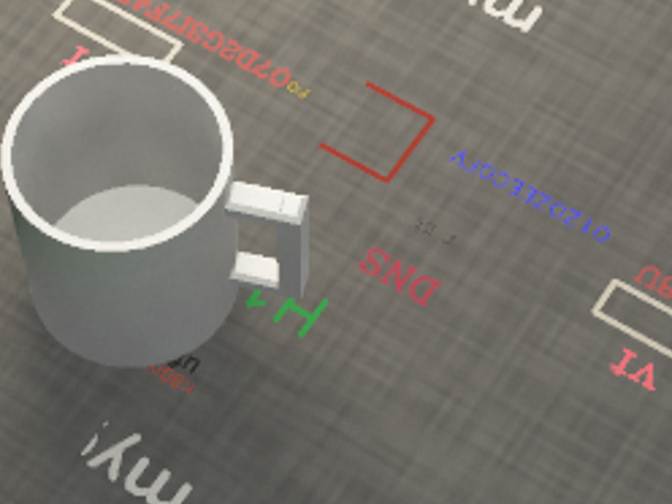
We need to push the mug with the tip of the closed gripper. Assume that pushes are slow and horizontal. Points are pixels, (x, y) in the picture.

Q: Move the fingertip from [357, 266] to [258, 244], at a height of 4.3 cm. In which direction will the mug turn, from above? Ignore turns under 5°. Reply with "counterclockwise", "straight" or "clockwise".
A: straight
